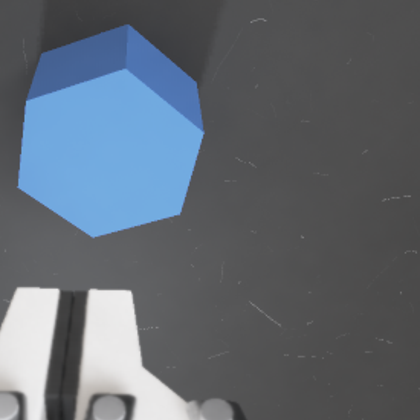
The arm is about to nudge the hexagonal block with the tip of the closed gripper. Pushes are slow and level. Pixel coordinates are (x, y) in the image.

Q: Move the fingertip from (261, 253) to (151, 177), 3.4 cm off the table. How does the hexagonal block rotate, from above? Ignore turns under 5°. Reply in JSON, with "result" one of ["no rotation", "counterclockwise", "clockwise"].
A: {"result": "no rotation"}
